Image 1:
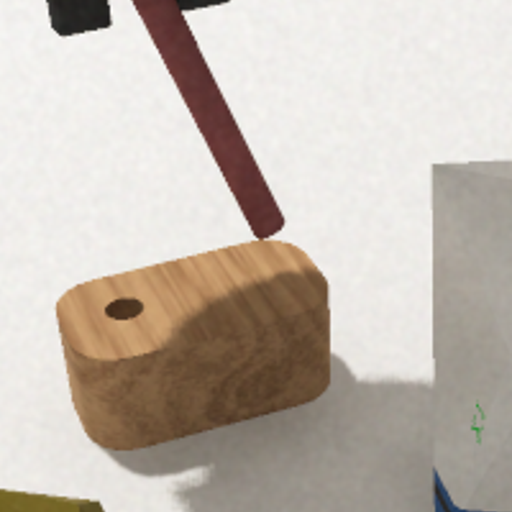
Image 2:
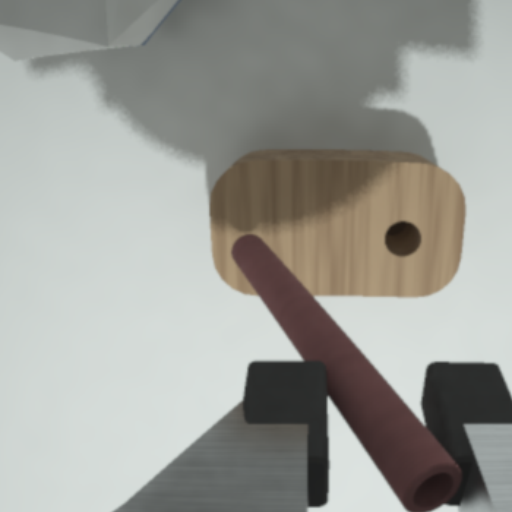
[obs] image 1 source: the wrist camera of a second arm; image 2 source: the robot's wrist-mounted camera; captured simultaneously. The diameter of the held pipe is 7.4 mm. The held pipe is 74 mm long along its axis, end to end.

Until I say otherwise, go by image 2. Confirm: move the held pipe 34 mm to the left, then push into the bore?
Not yet. That move goes the wrong way. Tilt the held pipe's back end 21° to the left and 5° toward the top of the picture, pivoting on its leading end. Move the held pipe 34 mm to the right. Then push it straight in.
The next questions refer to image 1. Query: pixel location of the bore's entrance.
[124, 308]
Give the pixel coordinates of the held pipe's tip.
[269, 227]
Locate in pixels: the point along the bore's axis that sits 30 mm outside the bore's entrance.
[106, 182]
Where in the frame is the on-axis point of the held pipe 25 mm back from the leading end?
[220, 130]
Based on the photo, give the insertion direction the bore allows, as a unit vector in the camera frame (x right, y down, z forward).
[0.08, 0.74, 0.67]
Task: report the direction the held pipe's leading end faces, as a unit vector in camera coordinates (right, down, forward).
[0.43, 0.64, 0.63]
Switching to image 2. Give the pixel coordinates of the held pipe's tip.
[248, 250]
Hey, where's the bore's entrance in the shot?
[402, 239]
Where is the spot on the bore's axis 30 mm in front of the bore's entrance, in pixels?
[427, 281]
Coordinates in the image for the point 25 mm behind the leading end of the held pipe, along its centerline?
[286, 298]
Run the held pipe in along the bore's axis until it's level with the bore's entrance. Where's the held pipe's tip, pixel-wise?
[253, 237]
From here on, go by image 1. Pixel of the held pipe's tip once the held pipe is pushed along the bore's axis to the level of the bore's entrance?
[271, 272]
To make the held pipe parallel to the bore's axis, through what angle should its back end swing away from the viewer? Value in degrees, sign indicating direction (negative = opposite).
+1
